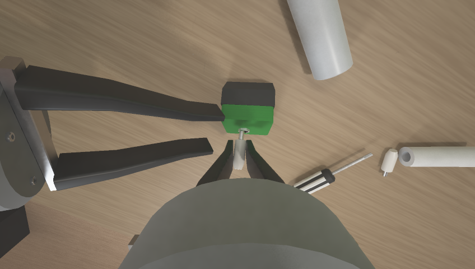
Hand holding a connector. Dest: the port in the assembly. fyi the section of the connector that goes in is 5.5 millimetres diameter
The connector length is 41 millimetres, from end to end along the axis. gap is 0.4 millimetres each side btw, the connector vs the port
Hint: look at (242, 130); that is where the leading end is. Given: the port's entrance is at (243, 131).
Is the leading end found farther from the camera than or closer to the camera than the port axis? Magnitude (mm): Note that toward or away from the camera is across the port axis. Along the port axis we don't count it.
Unclear from this view: somewhere between 27.0 mm closer and 7.0 mm closer. I'd look again from closer, or from another side.

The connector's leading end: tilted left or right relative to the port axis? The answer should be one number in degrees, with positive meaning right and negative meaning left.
2
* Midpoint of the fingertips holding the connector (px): (239, 149)
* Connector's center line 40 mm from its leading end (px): (237, 168)
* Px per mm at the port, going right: 0.9
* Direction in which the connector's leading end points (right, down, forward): [0.11, -0.97, 0.20]
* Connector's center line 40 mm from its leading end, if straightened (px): (239, 168)
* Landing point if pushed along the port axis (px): (242, 128)
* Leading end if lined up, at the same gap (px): (243, 133)
